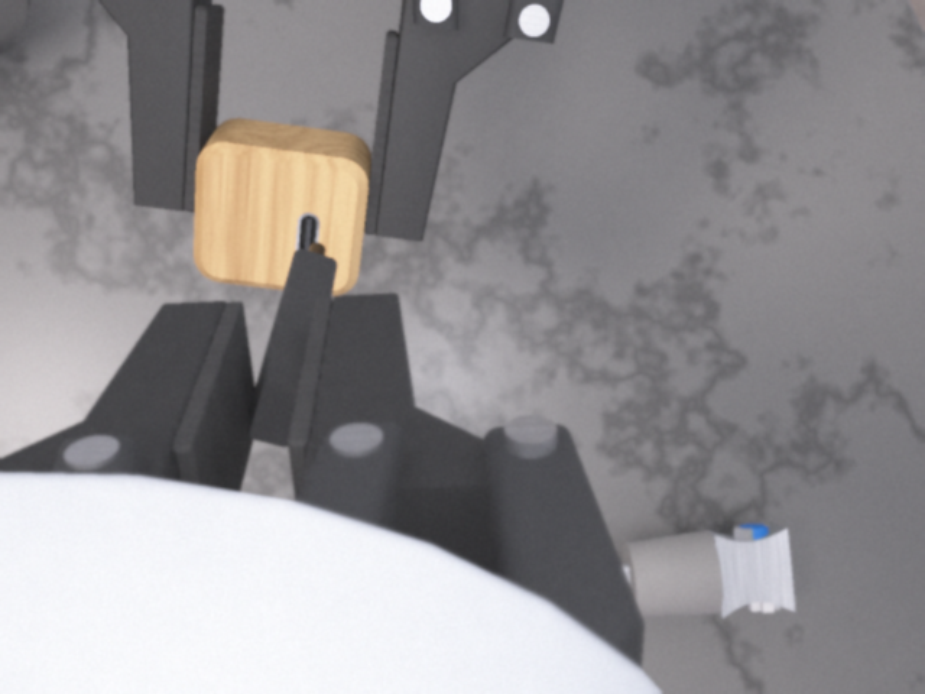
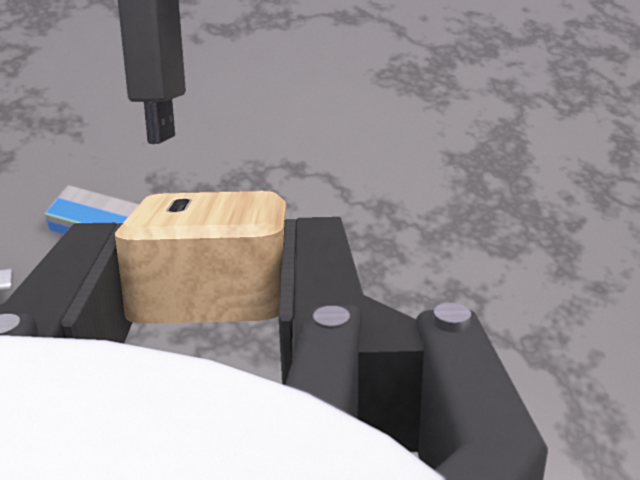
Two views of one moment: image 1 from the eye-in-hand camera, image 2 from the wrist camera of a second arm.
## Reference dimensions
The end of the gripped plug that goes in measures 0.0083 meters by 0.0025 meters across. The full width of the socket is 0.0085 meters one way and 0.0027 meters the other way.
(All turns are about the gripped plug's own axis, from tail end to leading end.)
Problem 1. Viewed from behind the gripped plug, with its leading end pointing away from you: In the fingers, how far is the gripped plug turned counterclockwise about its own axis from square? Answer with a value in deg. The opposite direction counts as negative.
-20
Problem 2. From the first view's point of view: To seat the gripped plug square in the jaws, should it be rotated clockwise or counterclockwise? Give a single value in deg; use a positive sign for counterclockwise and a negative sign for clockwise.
20
